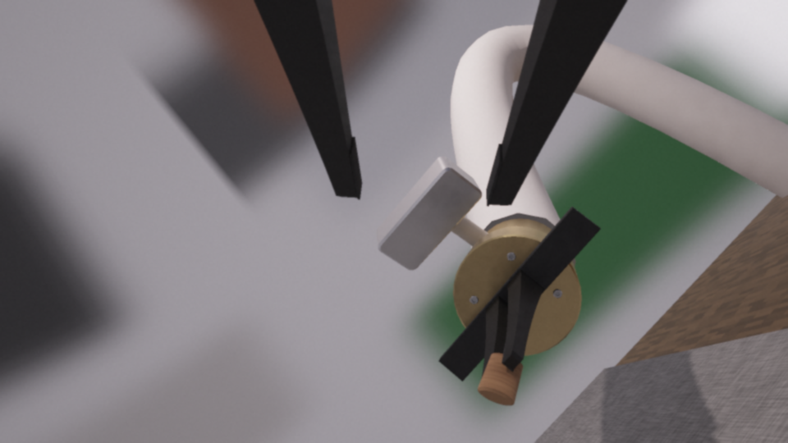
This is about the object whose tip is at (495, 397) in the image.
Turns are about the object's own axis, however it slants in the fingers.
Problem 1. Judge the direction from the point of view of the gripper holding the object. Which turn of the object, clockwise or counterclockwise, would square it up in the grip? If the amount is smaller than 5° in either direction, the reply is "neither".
counterclockwise
